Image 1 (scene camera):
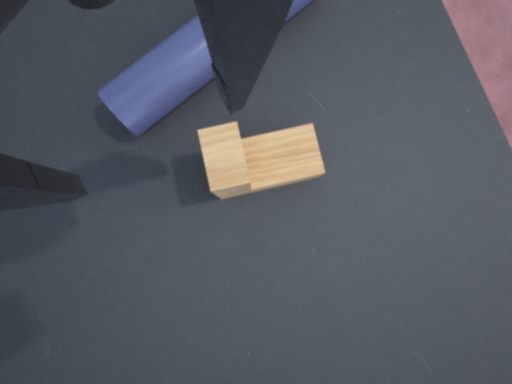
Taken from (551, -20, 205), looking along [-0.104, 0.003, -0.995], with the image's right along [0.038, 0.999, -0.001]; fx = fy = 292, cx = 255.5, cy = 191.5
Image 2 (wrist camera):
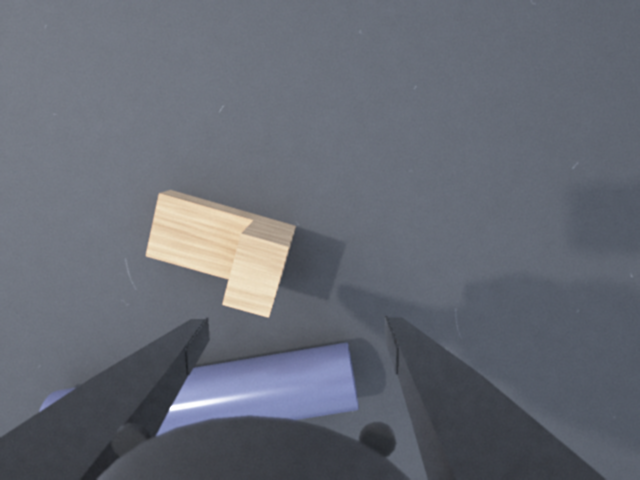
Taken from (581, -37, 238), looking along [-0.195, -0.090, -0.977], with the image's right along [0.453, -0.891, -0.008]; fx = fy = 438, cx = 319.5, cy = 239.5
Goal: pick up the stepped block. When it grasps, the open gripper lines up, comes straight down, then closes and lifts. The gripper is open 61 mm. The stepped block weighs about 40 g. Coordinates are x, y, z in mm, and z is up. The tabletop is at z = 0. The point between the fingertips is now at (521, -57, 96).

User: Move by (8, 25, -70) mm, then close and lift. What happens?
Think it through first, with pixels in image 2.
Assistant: Open fingertips: (204, 235) and (328, 233)
Their height above the table: 26 mm
Way in: clear.
The fingers overlap it by 25 mm from their tips.
Width at the pads: 23 mm
Once gripped, the pads press on it about 10° from head-on.
Weight: about 40 g
Center of mass: (236, 249), 21 mm horizontally from the middle of where it's gripped
The pads can hold that.
Answer: It's held firmly, and lifts cleanly.

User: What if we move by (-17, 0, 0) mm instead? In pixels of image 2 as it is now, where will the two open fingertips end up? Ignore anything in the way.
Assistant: (190, 368) and (361, 367)

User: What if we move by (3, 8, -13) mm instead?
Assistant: (201, 297) and (363, 296)

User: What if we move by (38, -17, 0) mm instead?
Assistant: (300, 255) and (483, 253)

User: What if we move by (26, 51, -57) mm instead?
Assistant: (162, 182) and (296, 181)

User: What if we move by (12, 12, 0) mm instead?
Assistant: (192, 284) and (371, 282)

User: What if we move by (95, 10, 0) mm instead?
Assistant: (303, 56) and (505, 53)

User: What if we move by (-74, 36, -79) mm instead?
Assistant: (131, 353) and (241, 352)
